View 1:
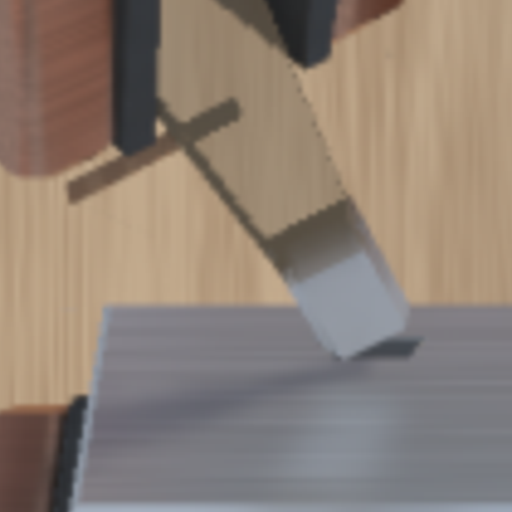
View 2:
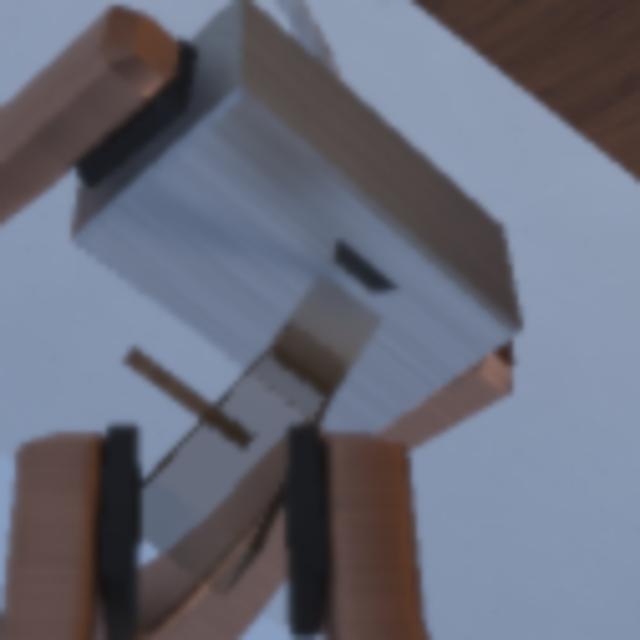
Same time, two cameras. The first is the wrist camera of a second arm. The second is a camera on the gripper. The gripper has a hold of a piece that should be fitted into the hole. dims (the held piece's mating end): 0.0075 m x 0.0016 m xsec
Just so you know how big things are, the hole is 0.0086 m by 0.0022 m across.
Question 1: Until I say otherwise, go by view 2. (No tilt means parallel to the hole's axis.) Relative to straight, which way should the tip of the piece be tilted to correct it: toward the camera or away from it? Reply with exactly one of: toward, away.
toward
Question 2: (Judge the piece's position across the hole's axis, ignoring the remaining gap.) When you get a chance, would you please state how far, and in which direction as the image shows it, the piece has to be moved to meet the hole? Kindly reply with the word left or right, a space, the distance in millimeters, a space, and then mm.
right 1.5 mm
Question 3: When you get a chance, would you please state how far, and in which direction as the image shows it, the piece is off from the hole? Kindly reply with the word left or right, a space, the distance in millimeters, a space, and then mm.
left 1.5 mm
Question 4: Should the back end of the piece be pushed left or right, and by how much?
Right, 20°
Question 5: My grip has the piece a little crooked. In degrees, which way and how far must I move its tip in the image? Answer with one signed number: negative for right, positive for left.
20°
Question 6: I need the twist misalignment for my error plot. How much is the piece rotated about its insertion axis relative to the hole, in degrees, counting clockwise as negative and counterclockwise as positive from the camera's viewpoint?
16°
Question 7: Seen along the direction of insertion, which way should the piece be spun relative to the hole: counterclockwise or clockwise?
It should be spun clockwise.
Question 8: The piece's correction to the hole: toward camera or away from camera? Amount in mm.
Toward camera, 1.3 mm.
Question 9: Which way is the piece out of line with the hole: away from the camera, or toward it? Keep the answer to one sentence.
It is out of line away from the camera.
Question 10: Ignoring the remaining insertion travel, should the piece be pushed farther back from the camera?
No.
